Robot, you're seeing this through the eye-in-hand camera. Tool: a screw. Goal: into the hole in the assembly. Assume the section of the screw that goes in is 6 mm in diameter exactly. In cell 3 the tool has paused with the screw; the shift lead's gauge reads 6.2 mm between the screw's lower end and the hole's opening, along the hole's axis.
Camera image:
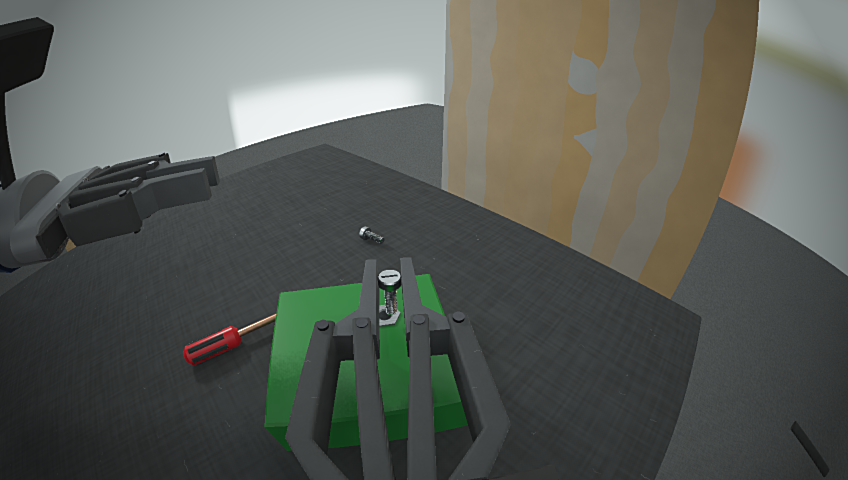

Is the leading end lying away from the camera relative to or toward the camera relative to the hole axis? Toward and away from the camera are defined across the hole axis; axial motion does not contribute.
Toward
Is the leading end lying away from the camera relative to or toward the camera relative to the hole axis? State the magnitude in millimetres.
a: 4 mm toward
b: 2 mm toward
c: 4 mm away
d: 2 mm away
a
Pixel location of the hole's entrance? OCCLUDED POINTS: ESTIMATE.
[384, 314]
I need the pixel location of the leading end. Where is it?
[391, 311]
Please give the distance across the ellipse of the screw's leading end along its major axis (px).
11 px
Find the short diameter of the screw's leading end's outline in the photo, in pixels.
8 px
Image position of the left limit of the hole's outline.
[378, 315]
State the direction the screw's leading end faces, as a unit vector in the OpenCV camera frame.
[-0.02, 0.84, 0.54]
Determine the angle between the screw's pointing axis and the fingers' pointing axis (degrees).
93°
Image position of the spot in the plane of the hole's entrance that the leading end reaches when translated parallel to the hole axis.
[392, 319]
